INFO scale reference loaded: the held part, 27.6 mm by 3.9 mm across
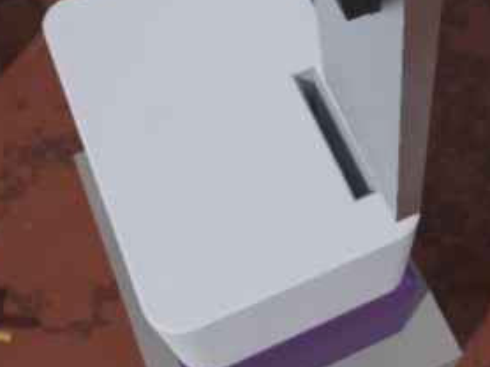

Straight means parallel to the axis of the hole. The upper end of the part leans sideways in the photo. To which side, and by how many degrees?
Left, 3°
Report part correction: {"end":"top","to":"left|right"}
{"end":"top","to":"right"}
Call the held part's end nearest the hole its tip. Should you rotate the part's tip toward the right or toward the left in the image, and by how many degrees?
Toward the left, 3°
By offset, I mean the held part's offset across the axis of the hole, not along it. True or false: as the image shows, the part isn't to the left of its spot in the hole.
True
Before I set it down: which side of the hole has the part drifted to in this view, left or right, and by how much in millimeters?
Right, 6 millimeters
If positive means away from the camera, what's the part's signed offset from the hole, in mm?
-11 mm
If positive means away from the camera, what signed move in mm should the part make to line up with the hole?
+11 mm
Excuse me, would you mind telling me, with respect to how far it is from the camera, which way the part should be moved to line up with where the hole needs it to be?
Farther from the camera
